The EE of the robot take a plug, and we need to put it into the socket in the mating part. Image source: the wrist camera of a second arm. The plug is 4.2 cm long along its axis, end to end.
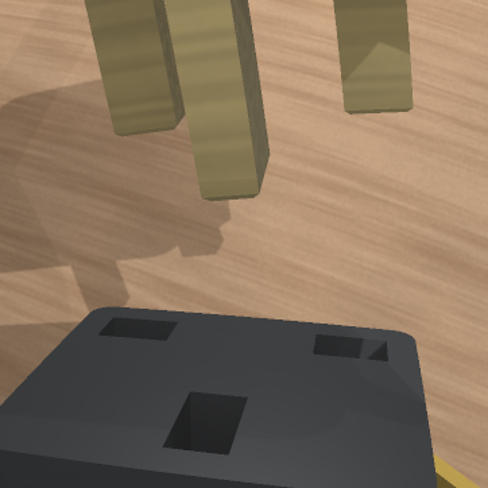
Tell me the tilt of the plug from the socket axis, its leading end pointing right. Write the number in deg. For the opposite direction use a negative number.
9

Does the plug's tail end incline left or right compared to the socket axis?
left

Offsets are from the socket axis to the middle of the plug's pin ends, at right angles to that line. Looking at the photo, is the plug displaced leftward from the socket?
No

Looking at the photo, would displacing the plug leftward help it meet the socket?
Yes

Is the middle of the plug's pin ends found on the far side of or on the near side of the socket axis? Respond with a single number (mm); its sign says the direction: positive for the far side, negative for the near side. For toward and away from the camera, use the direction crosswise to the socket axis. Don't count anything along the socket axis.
3

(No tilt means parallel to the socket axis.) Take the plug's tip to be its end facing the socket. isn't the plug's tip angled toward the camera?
no

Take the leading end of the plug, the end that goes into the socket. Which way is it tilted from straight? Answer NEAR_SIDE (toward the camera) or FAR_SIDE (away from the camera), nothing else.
FAR_SIDE
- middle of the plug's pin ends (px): [250, 148]
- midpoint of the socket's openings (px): [225, 378]
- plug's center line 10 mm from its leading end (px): [232, 31]
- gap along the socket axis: 20 mm
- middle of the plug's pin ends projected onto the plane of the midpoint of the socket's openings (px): [245, 364]
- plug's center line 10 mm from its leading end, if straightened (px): [253, 29]
